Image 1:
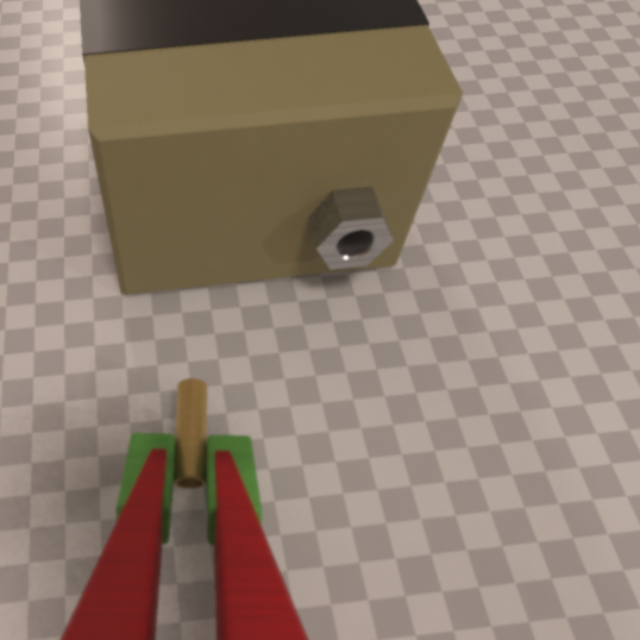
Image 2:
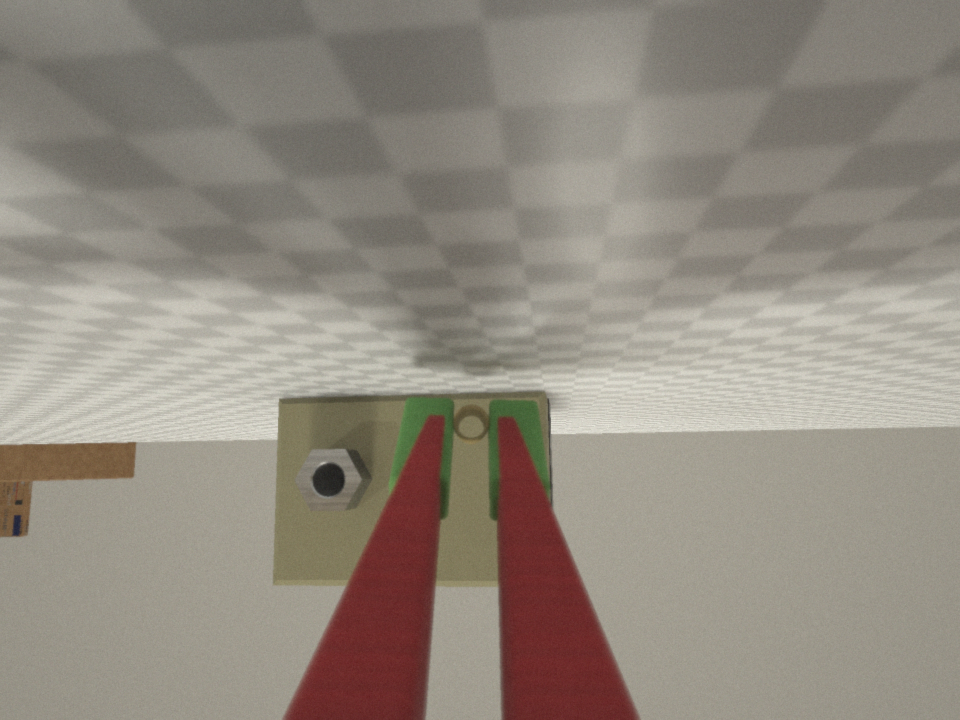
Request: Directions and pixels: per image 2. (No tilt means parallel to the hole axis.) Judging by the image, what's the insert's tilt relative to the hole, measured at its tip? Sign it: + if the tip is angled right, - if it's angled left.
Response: -8°
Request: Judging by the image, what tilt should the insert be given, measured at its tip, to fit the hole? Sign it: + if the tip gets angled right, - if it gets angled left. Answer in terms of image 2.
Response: 8°
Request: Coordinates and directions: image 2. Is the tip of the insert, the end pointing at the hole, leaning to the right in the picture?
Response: No
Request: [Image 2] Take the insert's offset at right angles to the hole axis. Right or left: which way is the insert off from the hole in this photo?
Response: It's off to the right.
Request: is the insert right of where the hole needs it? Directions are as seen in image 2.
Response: yes
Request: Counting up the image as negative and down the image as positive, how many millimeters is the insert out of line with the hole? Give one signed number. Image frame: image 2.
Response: -12.2 mm
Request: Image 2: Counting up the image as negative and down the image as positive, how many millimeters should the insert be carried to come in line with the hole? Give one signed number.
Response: +12.2 mm
